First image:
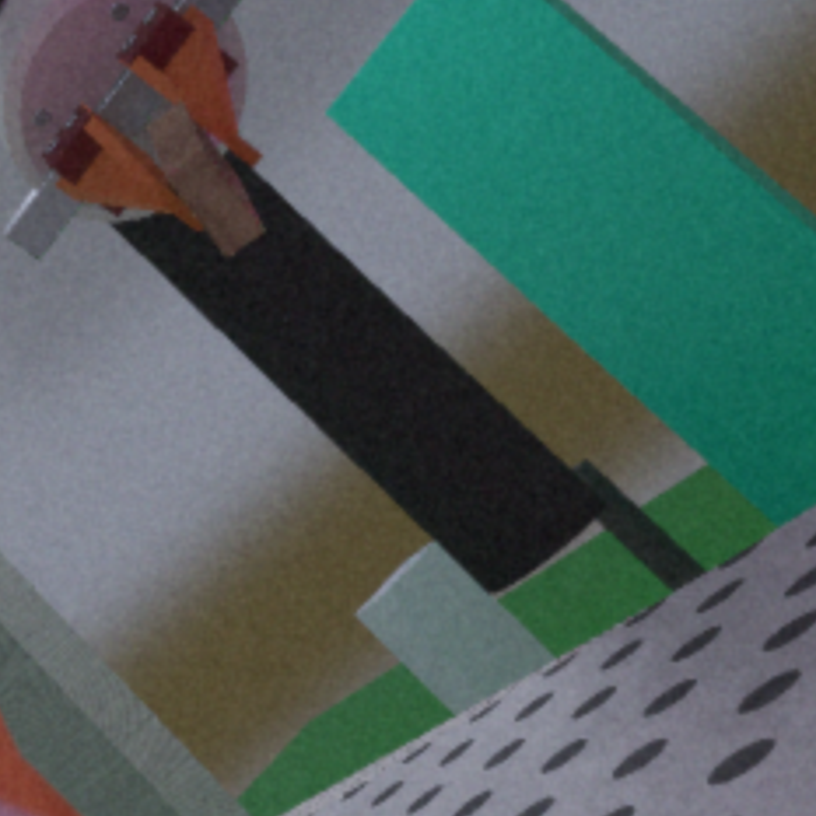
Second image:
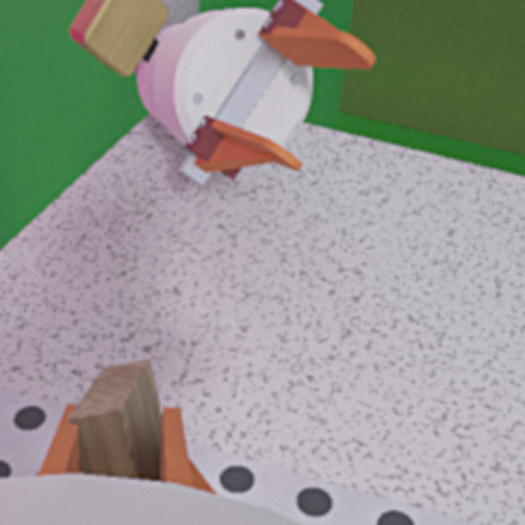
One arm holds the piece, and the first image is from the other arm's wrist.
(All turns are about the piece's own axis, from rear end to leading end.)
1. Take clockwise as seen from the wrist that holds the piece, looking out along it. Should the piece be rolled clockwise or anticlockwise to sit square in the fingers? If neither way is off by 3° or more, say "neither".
Clockwise
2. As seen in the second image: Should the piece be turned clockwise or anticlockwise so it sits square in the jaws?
Clockwise
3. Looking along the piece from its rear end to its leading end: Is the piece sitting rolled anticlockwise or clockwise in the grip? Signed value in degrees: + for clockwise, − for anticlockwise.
-13
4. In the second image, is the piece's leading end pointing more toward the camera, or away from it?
Away
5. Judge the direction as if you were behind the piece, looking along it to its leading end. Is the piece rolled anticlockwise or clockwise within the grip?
Anticlockwise
